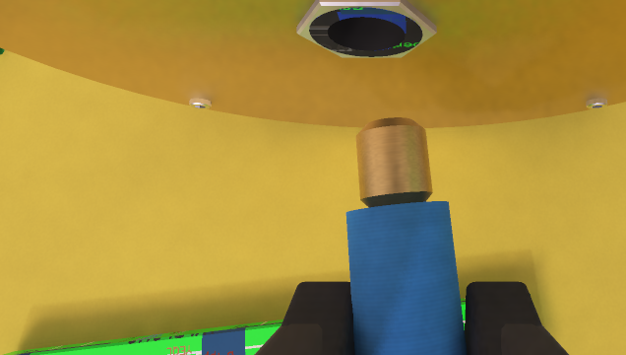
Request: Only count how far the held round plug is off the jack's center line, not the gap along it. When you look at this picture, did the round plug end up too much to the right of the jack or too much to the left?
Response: right
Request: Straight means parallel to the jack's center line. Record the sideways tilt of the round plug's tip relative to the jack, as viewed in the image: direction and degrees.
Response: Left, 6°
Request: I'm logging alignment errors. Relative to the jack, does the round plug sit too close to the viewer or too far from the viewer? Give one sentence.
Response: It sits too far from the viewer.
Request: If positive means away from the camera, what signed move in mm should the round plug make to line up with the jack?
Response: -7.1 mm
